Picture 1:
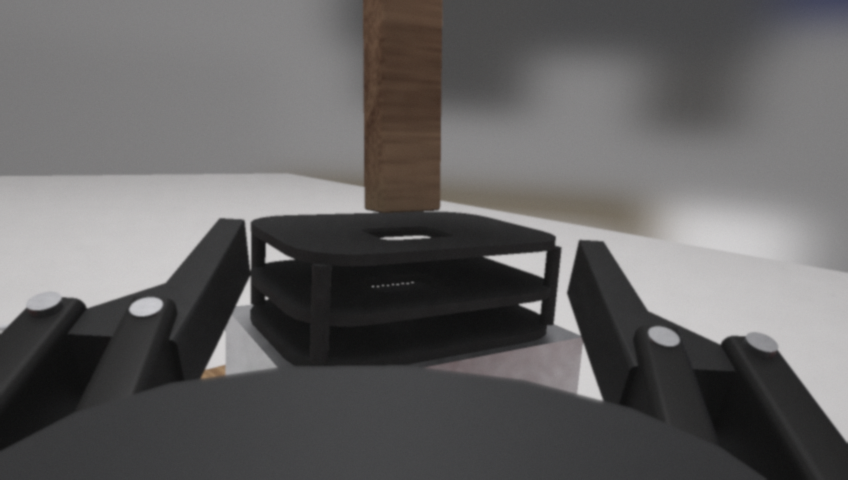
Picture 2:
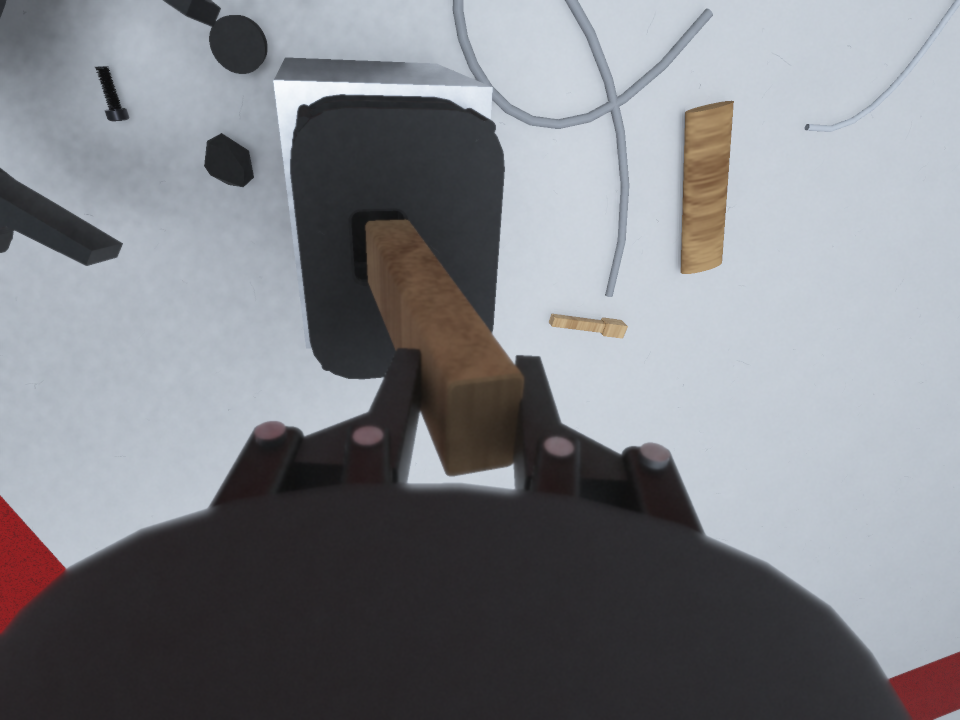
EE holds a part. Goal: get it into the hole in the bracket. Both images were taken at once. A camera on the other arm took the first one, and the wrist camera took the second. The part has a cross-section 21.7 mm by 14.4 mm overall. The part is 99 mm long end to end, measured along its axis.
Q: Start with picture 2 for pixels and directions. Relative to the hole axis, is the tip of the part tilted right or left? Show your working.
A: Tip at (388, 252)
50 mm back along its center line: (424, 317)
If it were straight, that would be at (411, 322)
The difference has a component of 13.4 px right
At about 3.94 px/mm, that's 13.4 / 3.94 = 3.4 mm
Its rear end leans asin(3.4 / 50) = 4° that way, so its tip points left
So: left
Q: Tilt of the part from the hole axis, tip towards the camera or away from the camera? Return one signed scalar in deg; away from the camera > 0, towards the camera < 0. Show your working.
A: If it were straight, the part would be seen about 21° from end-on
It's seen about 21° from end-on
Its rear end leans 21 - 21 = 0°
So: 0
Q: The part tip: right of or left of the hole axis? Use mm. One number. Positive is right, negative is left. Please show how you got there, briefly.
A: Tip at (388, 252), hole at (379, 248)
Gap along the axis ≈ 7.1 mm
Pushed straight in, it lands at (386, 245)
Its miss has a component of 7.3 px right
Scale that way ≈ 2.98 px/mm
Offset = 7.3 / 2.98 = 2.4 mm
So: +2.4
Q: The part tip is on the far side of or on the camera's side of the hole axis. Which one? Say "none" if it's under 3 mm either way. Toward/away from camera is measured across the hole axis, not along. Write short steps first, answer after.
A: Picture 2: tip at (388, 252), hole at (379, 248)
Picture 1: tip at (402, 210), hole at (407, 232)
Let g be the gap along the axis, d the offset away from picture 2's camera, and s the offset to the right in picture 2
s ≈ 2.4 mm
In picture 2 it looks 2.1 mm out along the axis: 0.35 g + 0.94 d - 0.02 s = 2.1
In picture 1 it looks 7.3 mm out along the axis: 0.98 g + 0.12 d + 0.12 s = 7.3
Solving: g = 7.2 mm, d = -0.4 mm
So: none
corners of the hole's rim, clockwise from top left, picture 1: (361, 229), (425, 226), (453, 235), (386, 239)
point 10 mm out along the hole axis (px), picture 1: (408, 202)
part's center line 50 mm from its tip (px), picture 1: (402, 51)
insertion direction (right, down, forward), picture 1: [-0.06, 0.98, 0.18]
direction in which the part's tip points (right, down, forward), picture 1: [-0.01, 0.99, 0.14]
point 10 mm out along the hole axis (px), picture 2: (382, 259)
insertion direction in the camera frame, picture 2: [-0.25, -0.51, 0.82]
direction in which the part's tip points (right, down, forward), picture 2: [-0.31, -0.48, 0.82]
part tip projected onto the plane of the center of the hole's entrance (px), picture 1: (401, 231)
